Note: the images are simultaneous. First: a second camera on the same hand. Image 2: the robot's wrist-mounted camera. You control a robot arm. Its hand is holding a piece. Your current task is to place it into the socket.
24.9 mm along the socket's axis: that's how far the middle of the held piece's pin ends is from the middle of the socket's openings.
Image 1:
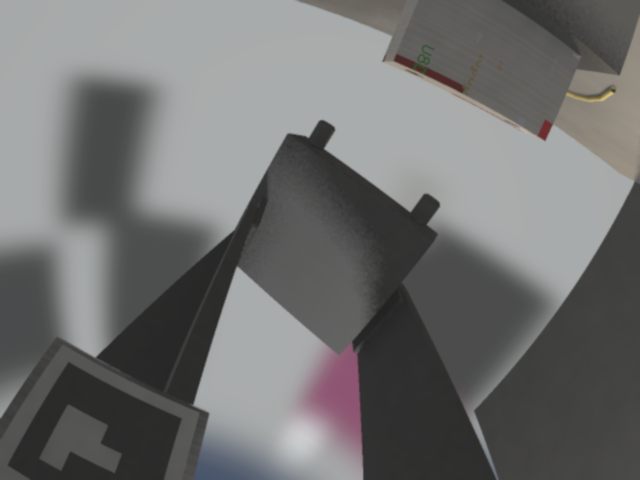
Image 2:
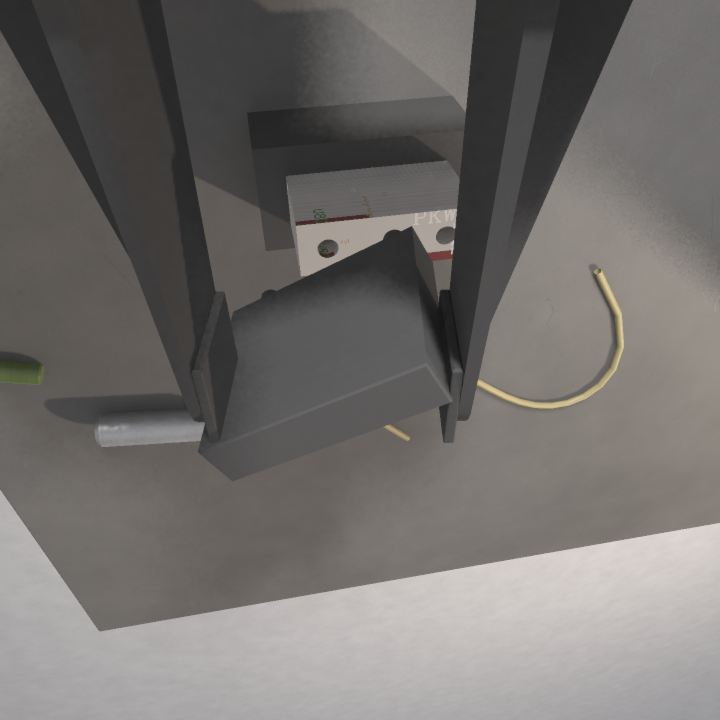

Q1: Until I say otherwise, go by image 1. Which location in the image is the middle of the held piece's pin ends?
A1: (379, 158)

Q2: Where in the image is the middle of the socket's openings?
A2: (466, 98)

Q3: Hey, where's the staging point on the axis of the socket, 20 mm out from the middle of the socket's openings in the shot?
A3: (439, 159)

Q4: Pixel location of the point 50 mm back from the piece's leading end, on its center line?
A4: (287, 296)

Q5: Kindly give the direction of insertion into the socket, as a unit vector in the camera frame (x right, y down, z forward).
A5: [0.34, -0.84, -0.43]

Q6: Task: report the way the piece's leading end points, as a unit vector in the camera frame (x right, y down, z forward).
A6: [0.51, -0.77, -0.38]

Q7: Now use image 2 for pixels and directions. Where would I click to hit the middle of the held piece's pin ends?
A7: (330, 268)

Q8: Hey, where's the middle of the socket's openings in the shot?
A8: (387, 242)

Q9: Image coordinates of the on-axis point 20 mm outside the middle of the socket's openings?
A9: (403, 282)

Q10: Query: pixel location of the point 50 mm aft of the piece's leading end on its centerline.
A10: (319, 426)

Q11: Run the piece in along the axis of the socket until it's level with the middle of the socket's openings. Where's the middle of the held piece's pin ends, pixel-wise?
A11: (317, 216)

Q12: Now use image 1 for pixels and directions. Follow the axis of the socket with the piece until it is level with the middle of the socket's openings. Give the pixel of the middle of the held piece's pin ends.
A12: (416, 70)

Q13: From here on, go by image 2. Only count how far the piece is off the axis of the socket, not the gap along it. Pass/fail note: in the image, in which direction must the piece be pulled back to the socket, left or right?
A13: Right

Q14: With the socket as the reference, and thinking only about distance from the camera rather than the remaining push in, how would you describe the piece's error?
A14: Closer to the camera than the target

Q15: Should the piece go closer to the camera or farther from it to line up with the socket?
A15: Farther

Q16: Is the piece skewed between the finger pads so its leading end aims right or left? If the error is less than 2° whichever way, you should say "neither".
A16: neither

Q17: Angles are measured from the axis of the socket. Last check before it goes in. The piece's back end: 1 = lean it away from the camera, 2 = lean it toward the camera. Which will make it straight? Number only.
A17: 1

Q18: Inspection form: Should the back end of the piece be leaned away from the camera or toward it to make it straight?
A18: The back end should be leaned 3.2° away from the camera.

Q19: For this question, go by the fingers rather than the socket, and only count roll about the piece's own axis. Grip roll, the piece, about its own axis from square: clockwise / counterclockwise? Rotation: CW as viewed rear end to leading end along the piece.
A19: counterclockwise

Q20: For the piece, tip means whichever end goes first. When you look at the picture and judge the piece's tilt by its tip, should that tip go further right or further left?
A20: The tip should go further left.

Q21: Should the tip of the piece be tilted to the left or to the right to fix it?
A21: The tip should be tilted to the left.

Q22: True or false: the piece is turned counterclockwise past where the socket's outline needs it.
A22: True
